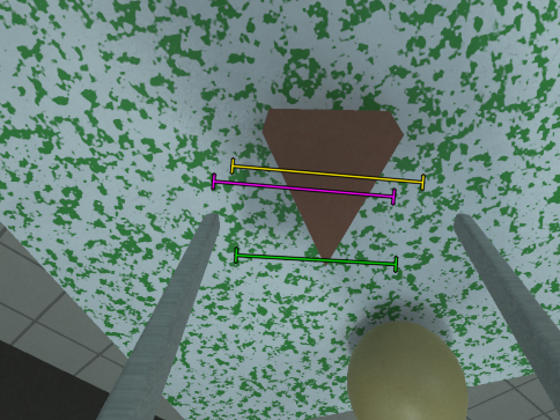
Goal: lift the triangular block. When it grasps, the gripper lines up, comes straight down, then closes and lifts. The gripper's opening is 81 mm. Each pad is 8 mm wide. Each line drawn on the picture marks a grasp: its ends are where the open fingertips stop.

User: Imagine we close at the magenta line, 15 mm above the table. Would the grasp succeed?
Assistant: Yes.
